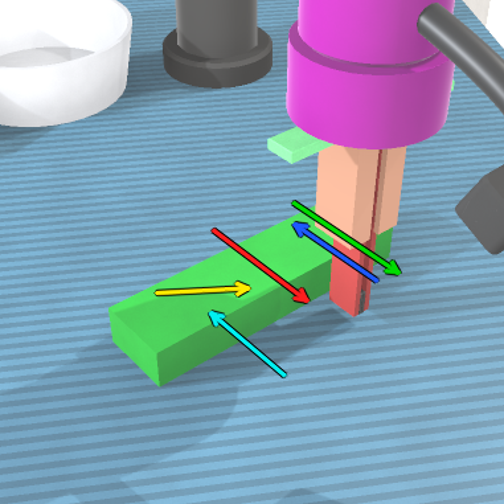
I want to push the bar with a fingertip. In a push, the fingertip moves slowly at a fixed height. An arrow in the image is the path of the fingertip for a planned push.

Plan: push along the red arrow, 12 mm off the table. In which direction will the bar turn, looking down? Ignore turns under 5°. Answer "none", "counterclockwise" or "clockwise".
clockwise

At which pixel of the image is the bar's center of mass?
[259, 280]

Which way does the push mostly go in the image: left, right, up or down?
right

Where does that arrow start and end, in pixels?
From [213, 230] to [306, 300]
